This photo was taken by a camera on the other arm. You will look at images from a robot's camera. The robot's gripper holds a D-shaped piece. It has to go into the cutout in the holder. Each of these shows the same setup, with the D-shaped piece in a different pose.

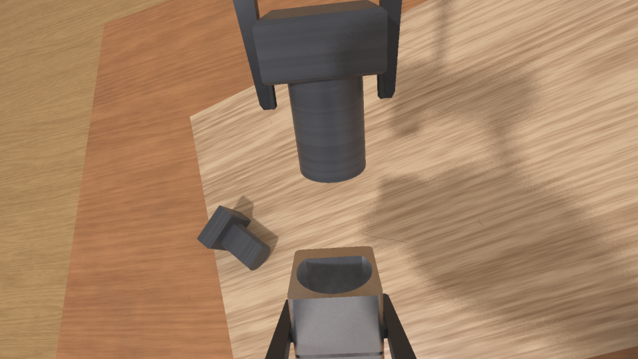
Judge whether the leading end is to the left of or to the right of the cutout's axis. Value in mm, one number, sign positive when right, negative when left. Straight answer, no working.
2.0
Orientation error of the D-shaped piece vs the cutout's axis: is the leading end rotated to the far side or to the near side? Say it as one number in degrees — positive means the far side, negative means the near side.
13
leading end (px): (332, 165)

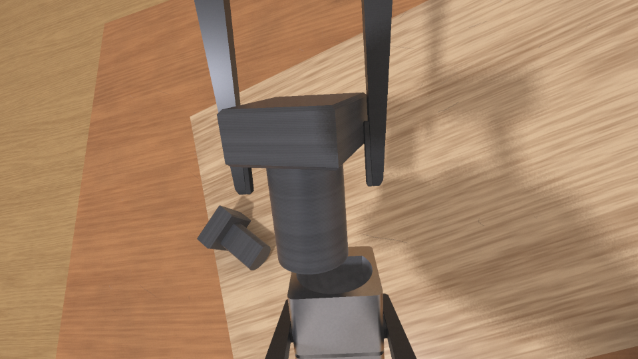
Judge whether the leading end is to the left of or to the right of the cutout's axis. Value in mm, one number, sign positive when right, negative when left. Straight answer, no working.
-6.0
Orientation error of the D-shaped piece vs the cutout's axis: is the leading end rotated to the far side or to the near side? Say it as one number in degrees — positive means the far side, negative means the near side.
0
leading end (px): (313, 253)

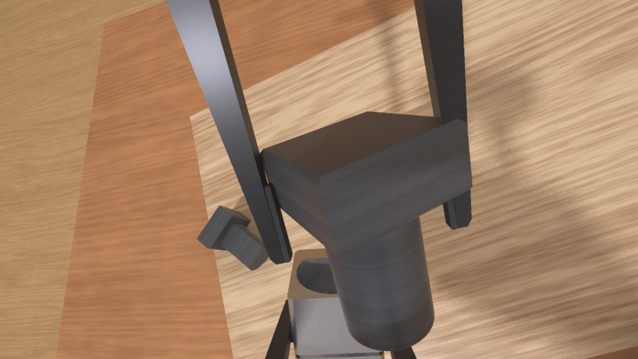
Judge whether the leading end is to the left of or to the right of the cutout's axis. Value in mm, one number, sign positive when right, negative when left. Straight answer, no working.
14.4
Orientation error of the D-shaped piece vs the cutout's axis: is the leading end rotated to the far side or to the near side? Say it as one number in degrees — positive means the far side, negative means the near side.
4
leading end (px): (388, 313)
